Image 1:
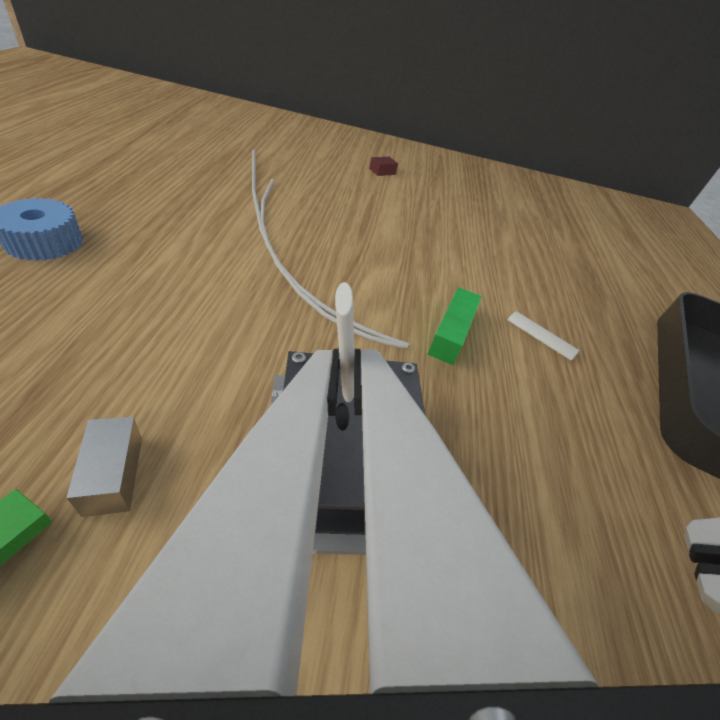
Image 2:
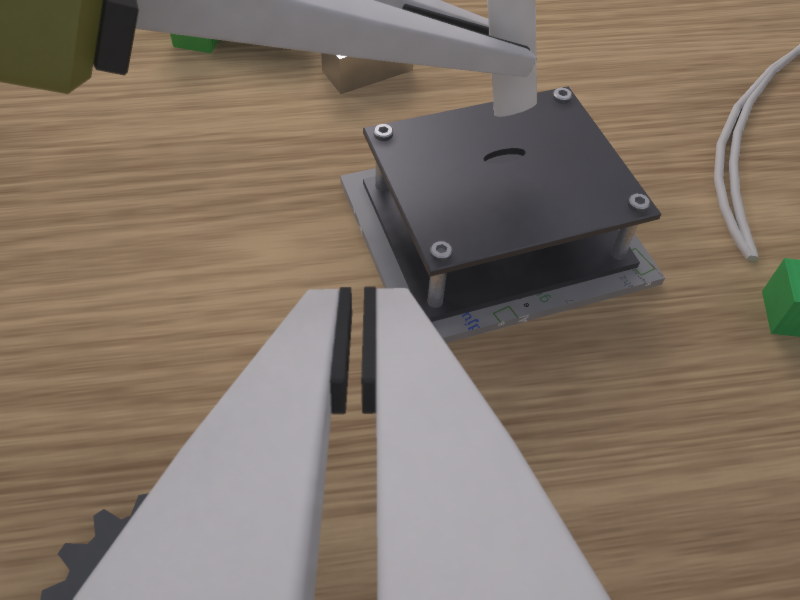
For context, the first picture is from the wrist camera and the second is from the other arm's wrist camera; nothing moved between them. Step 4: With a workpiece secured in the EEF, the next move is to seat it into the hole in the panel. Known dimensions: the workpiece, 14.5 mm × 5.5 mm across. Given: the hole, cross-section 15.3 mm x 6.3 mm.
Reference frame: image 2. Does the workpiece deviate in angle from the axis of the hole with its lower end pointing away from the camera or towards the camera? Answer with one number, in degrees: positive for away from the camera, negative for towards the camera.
-5
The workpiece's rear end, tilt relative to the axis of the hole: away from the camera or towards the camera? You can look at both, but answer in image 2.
away
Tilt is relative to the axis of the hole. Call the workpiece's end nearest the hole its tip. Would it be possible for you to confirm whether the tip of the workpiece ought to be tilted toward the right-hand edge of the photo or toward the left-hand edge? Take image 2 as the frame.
It ought to be tilted toward the left-hand edge.
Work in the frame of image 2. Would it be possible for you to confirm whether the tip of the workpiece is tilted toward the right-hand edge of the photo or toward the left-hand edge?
It is tilted toward the right-hand edge.
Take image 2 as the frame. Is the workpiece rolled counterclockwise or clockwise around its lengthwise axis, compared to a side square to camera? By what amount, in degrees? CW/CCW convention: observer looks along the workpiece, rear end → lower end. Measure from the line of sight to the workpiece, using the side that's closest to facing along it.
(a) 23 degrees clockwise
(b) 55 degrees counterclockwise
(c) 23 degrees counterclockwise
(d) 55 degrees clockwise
c
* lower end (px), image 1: [348, 387]
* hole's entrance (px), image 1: [342, 416]
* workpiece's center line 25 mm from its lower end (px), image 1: [346, 350]
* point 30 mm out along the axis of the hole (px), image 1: [352, 371]
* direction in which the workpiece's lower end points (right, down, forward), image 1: [-0.01, 0.60, 0.80]
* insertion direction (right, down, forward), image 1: [-0.17, 0.68, 0.71]
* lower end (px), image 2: [515, 109]
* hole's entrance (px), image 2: [504, 155]
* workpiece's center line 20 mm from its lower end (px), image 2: [513, 51]
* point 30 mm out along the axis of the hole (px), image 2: [518, 81]
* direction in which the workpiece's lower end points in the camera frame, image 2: [0.14, 0.68, 0.72]
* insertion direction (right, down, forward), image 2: [-0.03, 0.59, 0.80]
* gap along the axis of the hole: 19.3 mm
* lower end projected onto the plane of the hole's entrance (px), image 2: [506, 155]
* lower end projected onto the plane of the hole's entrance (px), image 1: [342, 414]
